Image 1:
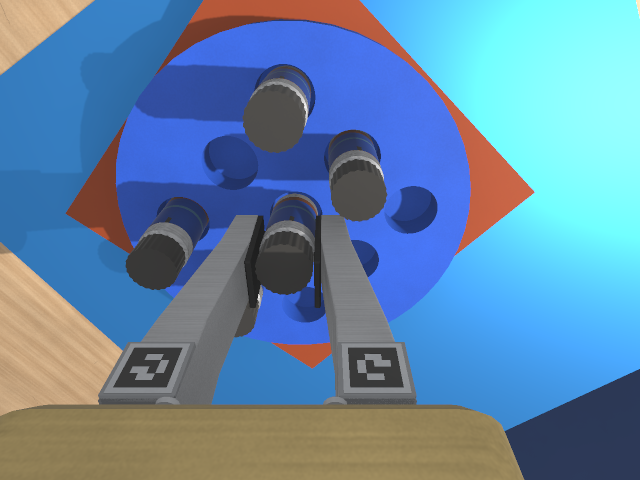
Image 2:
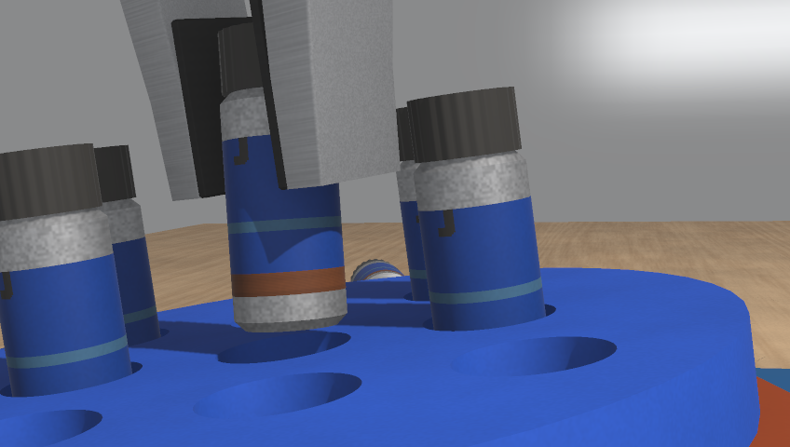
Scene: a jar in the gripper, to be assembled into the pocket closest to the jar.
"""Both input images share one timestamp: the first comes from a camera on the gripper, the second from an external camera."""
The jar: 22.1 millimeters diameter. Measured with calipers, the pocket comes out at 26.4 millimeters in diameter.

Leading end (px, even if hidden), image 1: [295, 213]
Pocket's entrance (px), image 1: [296, 215]
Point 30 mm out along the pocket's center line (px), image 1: [292, 246]
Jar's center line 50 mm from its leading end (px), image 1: [286, 260]
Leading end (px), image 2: [291, 326]
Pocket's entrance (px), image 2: [283, 346]
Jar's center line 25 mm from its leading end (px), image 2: [283, 199]
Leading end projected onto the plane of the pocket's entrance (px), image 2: [294, 343]
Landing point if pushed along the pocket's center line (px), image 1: [296, 210]
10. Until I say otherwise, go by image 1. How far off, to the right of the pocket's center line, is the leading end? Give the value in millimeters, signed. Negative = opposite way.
-0.5
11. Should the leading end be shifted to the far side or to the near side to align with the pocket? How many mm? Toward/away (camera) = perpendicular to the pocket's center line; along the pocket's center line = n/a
Far side, 2.7 mm
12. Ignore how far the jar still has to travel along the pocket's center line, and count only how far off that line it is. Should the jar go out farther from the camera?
Yes
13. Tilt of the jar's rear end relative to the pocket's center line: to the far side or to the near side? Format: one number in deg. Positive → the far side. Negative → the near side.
-6
